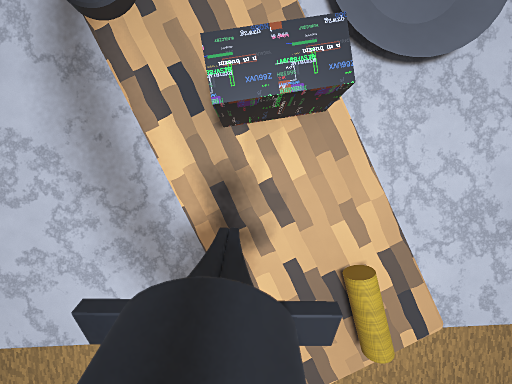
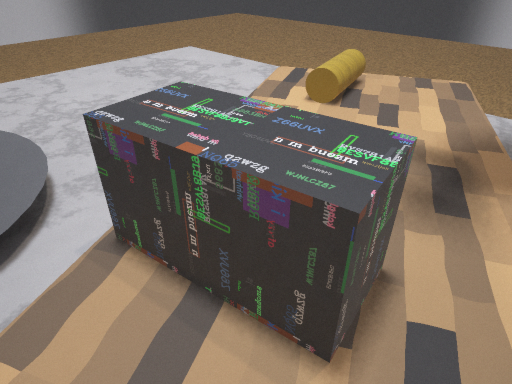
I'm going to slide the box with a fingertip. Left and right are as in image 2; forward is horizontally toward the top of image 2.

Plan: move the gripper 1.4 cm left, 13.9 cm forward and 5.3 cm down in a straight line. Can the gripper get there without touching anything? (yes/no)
yes
